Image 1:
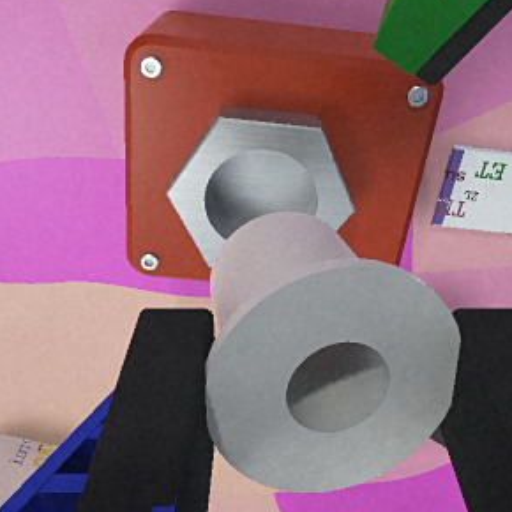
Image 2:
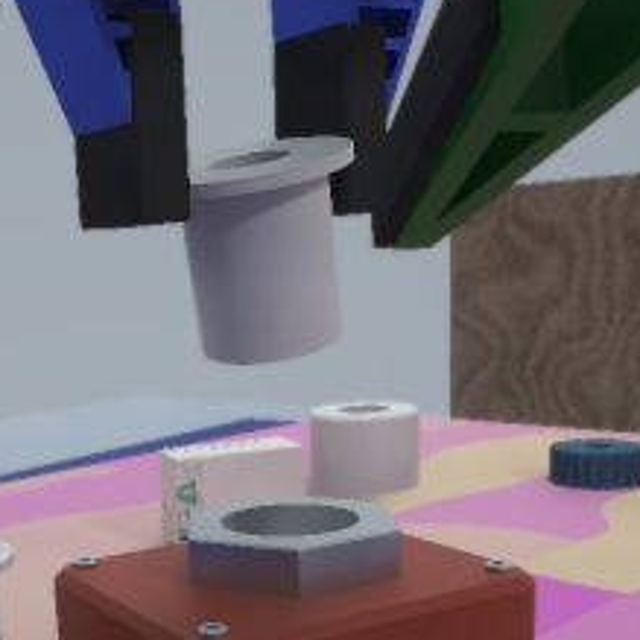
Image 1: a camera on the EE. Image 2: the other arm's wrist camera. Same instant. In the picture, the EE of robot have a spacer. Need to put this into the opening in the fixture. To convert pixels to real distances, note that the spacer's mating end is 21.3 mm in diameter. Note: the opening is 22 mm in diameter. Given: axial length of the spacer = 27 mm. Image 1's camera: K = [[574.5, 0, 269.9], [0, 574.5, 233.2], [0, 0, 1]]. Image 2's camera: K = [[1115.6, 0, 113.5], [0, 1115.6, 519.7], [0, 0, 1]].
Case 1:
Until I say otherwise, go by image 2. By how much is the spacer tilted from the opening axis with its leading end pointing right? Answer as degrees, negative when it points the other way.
5

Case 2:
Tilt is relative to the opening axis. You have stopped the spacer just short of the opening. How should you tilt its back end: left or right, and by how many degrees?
Right, 5°

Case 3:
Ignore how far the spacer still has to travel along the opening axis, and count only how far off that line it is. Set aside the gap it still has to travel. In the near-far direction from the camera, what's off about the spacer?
It's too near the camera.

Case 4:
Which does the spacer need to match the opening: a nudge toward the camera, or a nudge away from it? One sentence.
It needs a nudge away from the camera.

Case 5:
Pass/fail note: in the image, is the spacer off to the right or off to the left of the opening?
Off to the left

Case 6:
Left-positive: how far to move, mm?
-1.7 mm

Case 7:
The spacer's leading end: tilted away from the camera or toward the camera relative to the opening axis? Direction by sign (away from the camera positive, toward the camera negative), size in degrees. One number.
13

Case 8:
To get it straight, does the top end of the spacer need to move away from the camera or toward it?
Away

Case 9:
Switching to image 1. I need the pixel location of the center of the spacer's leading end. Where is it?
x=281, y=279

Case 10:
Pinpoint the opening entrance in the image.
x=261, y=203

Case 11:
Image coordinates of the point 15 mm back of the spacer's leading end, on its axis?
x=309, y=332

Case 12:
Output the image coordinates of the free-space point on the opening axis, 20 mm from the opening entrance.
x=259, y=256

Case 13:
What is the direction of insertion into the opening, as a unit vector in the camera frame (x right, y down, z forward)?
[0.00, -0.49, 0.87]

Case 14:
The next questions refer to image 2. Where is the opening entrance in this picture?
x=289, y=519

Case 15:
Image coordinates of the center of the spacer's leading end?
x=272, y=339

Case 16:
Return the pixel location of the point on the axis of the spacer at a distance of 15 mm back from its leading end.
x=259, y=241

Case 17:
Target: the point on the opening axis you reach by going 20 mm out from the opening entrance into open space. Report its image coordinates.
x=285, y=393

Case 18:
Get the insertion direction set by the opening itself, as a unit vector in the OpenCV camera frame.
[0.07, 0.97, 0.23]

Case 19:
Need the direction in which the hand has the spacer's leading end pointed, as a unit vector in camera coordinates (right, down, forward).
[0.18, 0.89, 0.42]

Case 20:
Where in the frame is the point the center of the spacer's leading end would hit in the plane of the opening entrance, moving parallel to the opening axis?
x=278, y=524

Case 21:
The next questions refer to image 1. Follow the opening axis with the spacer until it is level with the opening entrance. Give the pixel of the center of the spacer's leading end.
x=279, y=196
